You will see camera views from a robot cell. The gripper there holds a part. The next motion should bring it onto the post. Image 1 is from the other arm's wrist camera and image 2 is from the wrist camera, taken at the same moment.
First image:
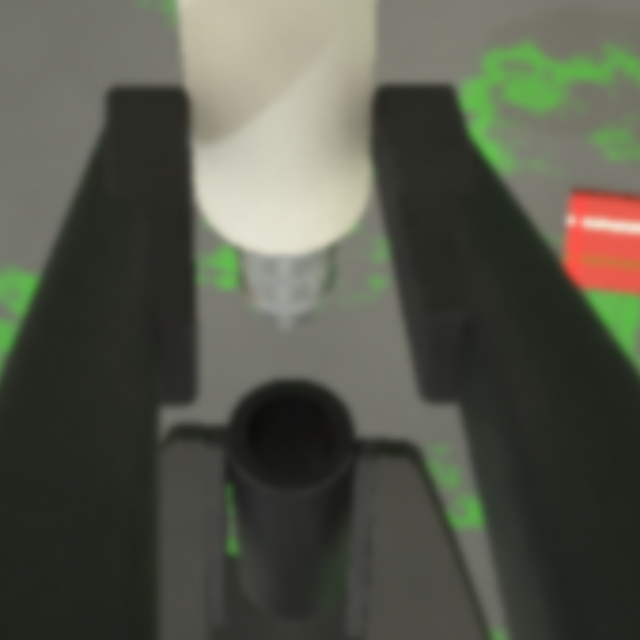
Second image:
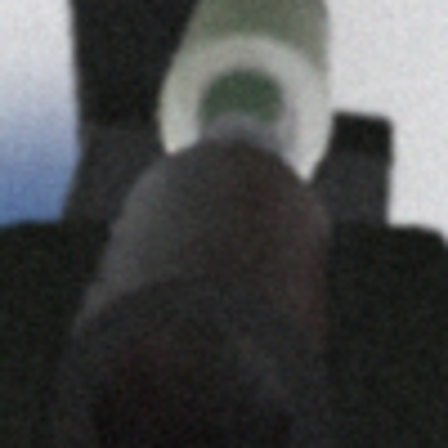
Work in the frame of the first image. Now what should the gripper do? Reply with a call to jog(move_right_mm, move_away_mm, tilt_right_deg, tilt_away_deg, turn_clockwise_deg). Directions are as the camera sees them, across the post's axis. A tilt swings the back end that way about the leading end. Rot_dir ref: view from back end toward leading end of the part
jog(0.1, 0.0, 0, 0, 0)
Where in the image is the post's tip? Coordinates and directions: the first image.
(286, 295)
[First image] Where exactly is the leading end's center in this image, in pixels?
(290, 434)
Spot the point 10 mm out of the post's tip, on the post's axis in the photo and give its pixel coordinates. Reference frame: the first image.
(288, 348)
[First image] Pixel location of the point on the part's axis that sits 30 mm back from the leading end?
(294, 548)
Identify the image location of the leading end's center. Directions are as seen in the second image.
(223, 244)
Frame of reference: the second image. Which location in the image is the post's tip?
(237, 158)
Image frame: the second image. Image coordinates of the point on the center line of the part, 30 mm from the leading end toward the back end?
(197, 385)
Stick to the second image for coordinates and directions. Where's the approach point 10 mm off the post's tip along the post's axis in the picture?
(232, 185)
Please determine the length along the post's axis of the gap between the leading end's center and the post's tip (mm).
28.3 mm
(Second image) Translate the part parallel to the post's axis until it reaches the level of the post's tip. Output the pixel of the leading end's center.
(239, 158)
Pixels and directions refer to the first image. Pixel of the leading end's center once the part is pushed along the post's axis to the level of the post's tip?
(285, 295)
